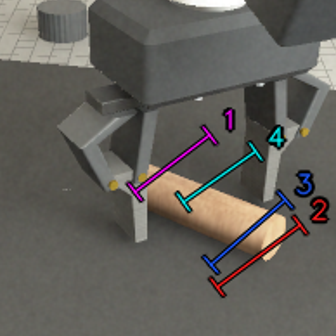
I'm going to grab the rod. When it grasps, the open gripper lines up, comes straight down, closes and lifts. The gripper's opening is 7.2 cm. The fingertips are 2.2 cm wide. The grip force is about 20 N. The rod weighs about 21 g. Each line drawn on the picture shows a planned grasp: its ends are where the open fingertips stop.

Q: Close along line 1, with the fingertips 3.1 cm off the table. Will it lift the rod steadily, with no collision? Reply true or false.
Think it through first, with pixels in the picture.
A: Open fingertips: (135, 191) and (209, 135)
Way in: clear.
Between the pads: nothing. They close 0.8 cm short of it.
Answer: false
